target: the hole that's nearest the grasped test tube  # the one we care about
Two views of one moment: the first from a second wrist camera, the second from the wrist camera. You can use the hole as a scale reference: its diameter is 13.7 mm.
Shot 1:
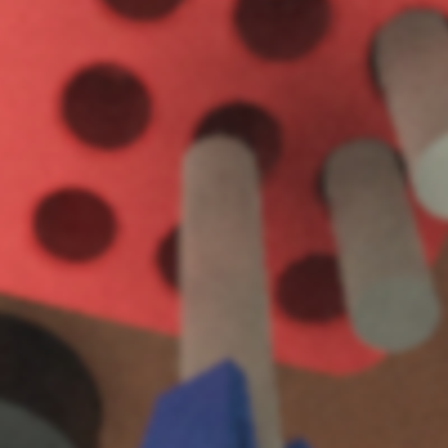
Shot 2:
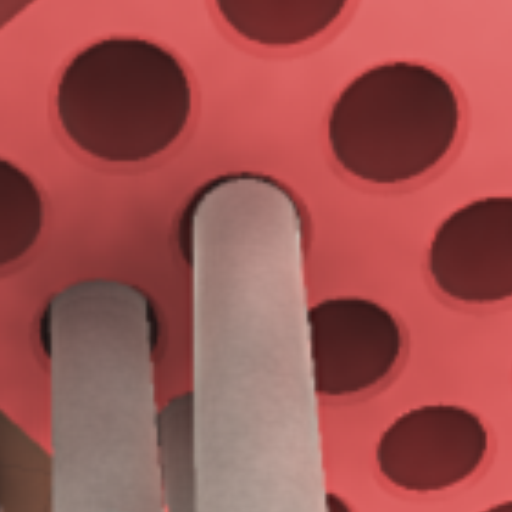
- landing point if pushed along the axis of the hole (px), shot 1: (217, 160)
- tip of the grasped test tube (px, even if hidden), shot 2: (245, 222)
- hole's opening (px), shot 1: (237, 148)
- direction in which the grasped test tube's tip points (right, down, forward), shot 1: [0.00, -0.68, 0.73]
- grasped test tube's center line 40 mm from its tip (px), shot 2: (257, 449)
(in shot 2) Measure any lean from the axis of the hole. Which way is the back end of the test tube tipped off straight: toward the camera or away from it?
The back end is tipped toward the camera.
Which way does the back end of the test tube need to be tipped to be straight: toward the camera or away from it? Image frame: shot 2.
The back end needs to be tipped away from the camera.
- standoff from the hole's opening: 3 mm
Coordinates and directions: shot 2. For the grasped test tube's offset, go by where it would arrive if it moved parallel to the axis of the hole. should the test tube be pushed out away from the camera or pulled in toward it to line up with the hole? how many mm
pushed out away from the camera, 3 mm
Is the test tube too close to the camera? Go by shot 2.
Yes.
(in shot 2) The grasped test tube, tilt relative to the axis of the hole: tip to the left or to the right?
right
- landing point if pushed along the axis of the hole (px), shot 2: (242, 209)
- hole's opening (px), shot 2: (240, 237)
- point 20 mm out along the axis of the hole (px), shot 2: (258, 344)
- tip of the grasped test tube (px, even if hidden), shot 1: (218, 168)
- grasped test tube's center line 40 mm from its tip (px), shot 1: (225, 334)
